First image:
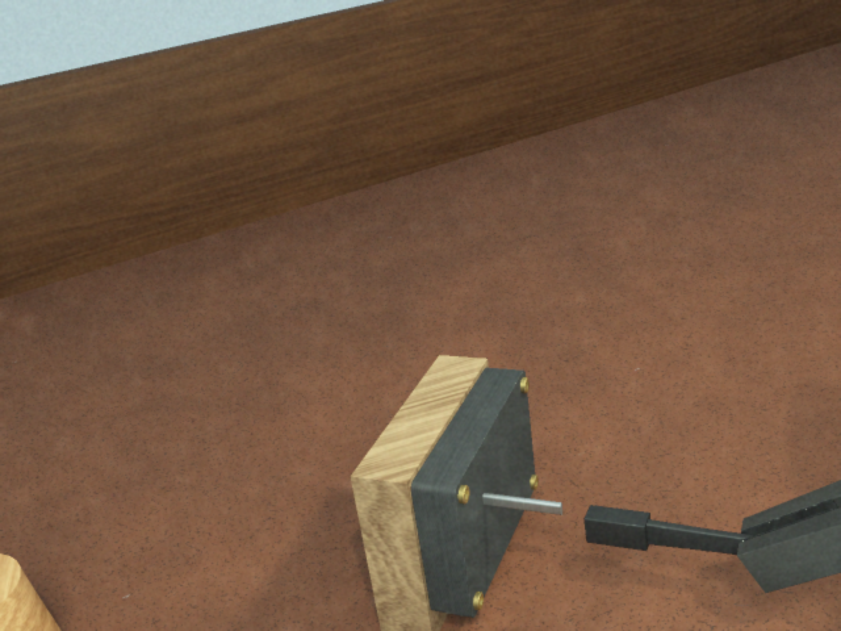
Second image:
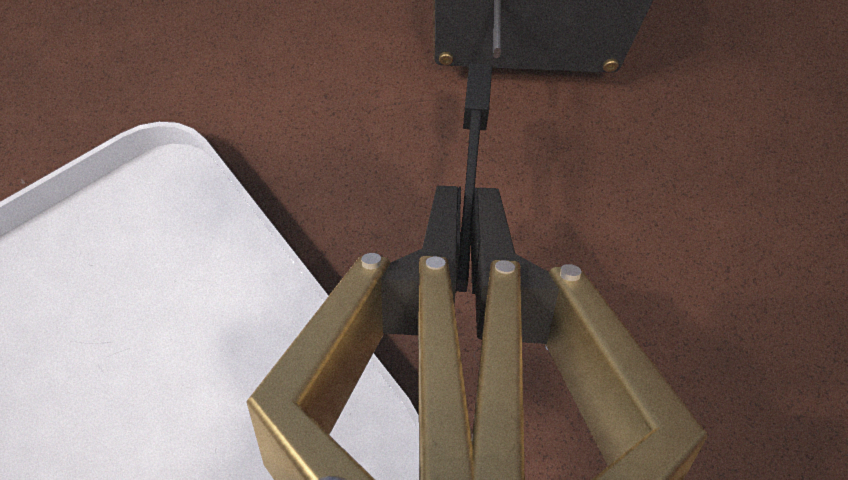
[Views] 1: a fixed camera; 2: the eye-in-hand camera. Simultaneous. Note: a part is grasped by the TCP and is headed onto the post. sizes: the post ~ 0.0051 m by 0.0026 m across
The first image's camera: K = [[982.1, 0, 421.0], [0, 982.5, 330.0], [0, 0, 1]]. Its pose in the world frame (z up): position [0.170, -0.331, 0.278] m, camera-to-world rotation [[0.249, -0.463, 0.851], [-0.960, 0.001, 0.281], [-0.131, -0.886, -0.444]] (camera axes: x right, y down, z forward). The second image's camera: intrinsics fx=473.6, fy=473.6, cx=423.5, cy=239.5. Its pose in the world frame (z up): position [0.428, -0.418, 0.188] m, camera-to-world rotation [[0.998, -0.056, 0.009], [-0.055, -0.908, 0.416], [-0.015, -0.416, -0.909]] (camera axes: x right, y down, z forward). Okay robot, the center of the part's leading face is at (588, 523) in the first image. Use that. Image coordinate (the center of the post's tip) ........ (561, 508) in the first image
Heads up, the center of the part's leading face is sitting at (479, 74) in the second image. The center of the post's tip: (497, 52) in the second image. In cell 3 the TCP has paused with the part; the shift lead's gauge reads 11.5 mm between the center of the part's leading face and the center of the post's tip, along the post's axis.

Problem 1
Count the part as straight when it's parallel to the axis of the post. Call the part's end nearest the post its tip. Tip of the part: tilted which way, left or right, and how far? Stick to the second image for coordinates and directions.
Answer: 2° to the right
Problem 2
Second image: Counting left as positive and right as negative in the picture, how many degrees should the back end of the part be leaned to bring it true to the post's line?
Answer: -2°
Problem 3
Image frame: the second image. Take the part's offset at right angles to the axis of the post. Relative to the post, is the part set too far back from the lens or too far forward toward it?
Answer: Too far forward toward the lens, 1 mm.
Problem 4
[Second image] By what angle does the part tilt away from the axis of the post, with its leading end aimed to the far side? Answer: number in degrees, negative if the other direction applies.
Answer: 2
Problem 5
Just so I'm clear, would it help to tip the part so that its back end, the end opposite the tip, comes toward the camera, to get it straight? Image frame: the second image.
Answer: No
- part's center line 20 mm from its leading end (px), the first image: (643, 531)
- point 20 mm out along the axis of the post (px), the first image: (615, 515)
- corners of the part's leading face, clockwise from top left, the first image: (590, 504), (592, 528), (586, 543), (583, 518)
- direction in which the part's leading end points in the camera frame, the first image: [-0.90, -0.05, 0.44]
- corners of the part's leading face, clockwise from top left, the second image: (469, 62), (492, 64), (489, 86), (467, 84)
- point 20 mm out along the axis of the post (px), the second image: (496, 93)
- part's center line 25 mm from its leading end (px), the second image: (475, 126)
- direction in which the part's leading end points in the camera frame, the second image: [0.12, -0.89, 0.44]
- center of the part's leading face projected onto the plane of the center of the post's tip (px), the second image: (480, 51)
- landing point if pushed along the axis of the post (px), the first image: (557, 519)
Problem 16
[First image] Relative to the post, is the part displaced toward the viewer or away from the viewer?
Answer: Toward the viewer
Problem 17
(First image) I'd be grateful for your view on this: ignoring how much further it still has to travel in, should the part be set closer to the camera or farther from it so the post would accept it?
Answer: farther
